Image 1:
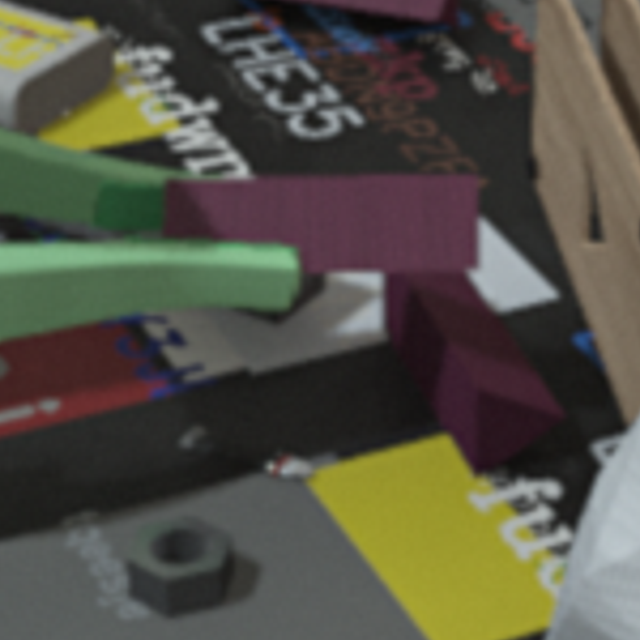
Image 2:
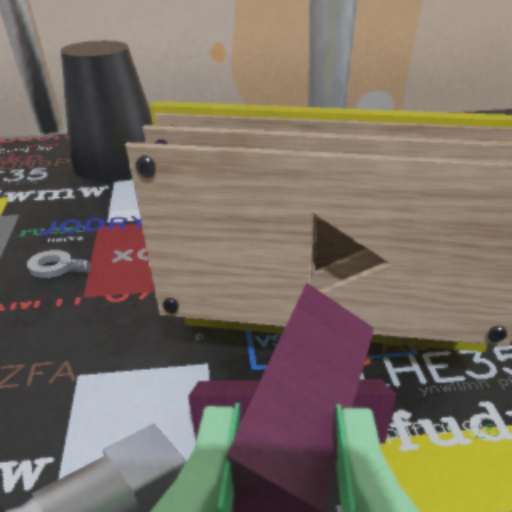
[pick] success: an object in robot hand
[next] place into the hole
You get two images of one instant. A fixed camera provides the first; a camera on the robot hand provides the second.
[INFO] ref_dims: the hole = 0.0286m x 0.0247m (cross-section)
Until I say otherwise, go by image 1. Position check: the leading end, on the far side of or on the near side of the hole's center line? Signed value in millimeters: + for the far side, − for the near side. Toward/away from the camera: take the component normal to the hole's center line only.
3.2

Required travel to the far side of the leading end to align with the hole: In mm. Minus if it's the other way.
-3.2

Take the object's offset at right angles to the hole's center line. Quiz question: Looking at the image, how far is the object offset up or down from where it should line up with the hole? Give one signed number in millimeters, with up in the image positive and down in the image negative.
-5.3 mm

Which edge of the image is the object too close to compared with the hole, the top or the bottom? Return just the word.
bottom

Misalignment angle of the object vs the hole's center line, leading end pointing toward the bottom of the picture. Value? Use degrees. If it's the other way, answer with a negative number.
3

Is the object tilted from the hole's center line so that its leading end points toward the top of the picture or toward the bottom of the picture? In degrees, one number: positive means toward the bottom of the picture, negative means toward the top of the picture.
3

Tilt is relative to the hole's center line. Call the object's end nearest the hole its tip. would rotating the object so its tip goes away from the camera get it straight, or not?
yes

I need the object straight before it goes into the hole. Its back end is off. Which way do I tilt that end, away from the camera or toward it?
Toward the camera.

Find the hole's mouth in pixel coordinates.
[589, 206]

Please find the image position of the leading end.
[478, 238]

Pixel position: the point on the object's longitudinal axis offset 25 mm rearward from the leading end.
[361, 240]

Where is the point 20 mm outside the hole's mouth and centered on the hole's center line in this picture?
[498, 212]

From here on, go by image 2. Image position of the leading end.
[328, 320]

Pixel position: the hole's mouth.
[336, 260]

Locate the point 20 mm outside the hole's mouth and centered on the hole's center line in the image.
[331, 294]

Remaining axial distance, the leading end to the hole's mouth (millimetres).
24.4 mm

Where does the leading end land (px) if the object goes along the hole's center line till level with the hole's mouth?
[334, 277]

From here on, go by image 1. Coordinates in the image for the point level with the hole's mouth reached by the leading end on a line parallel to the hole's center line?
[588, 230]
